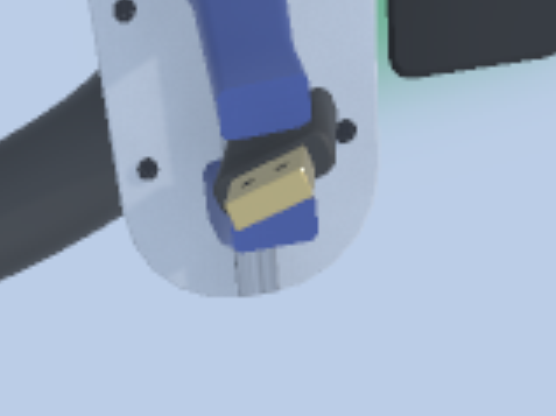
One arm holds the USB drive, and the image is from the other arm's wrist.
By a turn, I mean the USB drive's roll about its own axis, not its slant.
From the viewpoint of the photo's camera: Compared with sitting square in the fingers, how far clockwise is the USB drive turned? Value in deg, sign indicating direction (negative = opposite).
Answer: -18

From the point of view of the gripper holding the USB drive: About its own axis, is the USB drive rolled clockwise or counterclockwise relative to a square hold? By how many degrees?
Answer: 18° clockwise

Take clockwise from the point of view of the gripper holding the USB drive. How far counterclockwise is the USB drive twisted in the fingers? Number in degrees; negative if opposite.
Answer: -18
